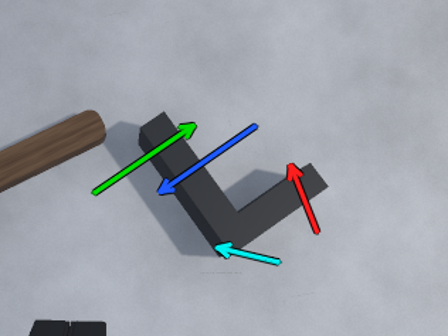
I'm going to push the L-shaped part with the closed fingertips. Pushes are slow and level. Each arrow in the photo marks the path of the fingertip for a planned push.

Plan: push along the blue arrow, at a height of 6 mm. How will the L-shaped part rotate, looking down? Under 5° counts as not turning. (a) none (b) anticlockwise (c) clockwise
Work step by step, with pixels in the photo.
The push goes from [255, 126] to [160, 191].
In the photo, it goes mostly left.
The center of mass is at [222, 193]. Projected to the push's height, it's at [218, 196].
The push's line passes above the center of mass.
Pushing left, above the center of mass, turns it counterclockwise.
Answer: b
